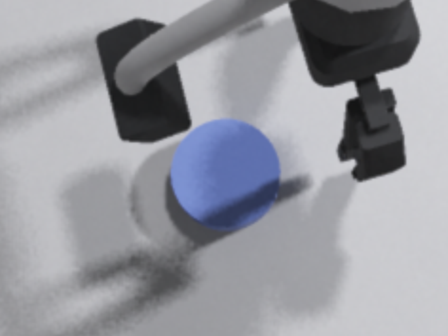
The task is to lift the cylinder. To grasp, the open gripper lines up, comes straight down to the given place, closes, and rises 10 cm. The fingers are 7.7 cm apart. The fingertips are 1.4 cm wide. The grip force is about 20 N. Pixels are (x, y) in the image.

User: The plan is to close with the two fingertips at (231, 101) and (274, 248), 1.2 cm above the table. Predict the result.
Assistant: It's held firmly, and lifts cleanly.
